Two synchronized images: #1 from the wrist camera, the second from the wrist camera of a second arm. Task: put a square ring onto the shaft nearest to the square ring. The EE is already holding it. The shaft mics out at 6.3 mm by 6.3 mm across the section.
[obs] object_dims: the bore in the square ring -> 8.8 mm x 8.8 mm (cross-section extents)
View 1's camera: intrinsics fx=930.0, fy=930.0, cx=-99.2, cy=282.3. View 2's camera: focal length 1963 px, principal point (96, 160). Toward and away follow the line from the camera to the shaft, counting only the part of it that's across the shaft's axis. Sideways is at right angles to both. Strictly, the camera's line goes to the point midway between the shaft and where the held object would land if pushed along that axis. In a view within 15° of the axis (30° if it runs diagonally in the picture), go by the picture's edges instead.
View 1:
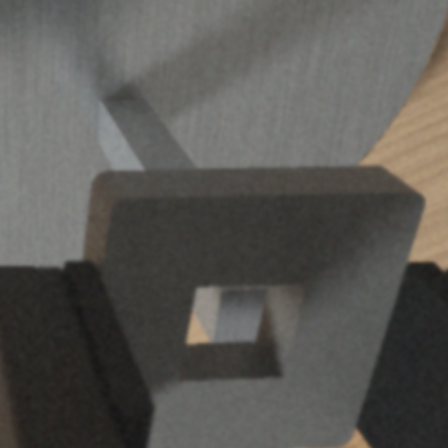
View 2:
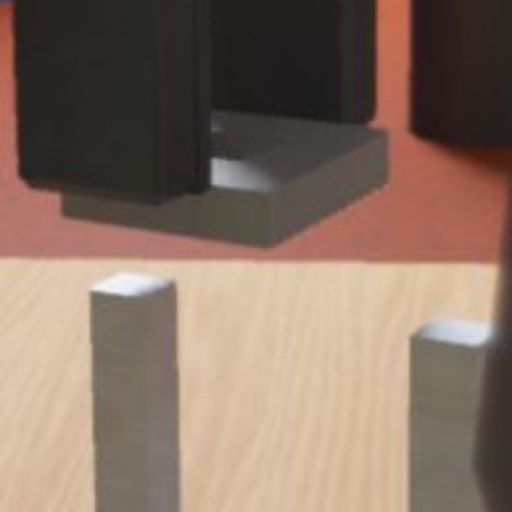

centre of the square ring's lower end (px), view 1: (215, 299)
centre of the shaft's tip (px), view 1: (249, 317)
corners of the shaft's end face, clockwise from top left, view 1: (220, 290), (288, 287), (277, 343), (212, 346)
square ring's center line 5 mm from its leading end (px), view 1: (238, 330)
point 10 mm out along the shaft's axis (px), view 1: (289, 378)
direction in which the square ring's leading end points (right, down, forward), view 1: [-0.08, -0.49, 0.87]
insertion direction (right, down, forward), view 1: [-0.02, -0.49, 0.87]
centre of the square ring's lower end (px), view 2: (227, 201)
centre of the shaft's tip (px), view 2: (133, 284)
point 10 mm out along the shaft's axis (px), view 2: (131, 185)
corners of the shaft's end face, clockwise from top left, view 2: (88, 288), (122, 273), (177, 280), (144, 296)
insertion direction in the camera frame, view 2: [0.02, 0.98, 0.21]
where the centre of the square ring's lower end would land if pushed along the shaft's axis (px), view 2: (228, 277)
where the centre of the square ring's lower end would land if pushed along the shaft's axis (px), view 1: (189, 256)

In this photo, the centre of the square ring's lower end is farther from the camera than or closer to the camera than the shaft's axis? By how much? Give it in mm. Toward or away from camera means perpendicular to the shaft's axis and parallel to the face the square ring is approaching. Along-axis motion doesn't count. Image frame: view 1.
9.4 mm closer

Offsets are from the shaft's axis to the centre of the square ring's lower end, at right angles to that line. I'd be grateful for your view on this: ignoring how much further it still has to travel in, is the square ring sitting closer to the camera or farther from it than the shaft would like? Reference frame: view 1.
closer

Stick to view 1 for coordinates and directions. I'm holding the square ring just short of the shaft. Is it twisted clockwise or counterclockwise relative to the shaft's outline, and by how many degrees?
Clockwise, 3 degrees.

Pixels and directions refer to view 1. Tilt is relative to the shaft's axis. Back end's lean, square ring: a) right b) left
a

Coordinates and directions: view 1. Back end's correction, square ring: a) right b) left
b

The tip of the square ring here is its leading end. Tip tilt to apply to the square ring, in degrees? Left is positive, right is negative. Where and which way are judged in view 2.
+2°

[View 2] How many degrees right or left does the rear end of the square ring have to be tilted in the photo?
2° right.
